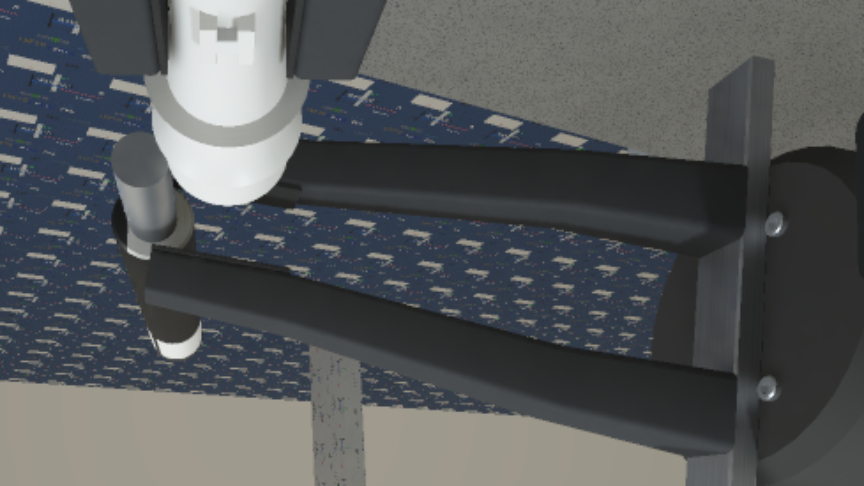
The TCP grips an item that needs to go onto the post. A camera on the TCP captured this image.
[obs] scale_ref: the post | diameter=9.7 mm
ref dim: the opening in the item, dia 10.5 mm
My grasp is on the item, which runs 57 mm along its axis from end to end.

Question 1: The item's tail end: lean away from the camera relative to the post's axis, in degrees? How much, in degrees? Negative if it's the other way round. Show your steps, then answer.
Leading end at [227, 148]
30 mm back along its center line: [227, 35]
If it were straight, that would be at [231, 44]
The difference has a component of 9.5 px farther from the camera
At about 7.24 px/mm, that's 9.5 / 7.24 = 1.3 mm
Its tail end leans asin(1.3 / 30) = 2° that way, so its leading end points closer to the camera
So: 2
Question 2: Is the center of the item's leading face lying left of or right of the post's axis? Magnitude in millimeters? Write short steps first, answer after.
Leading end at [227, 148], post at [140, 159]
Gap along the axis ≈ 0.6 mm
Pushed straight on, it lands at [227, 150]
Its miss has a component of 87.2 px right
Scale that way ≈ 6.05 px/mm
Offset = 87.2 / 6.05 = 14.4 mm
So: right, 14.4 mm
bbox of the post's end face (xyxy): [110, 131, 169, 187]
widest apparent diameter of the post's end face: 59 px
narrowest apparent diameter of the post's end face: 55 px
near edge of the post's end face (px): [142, 187]
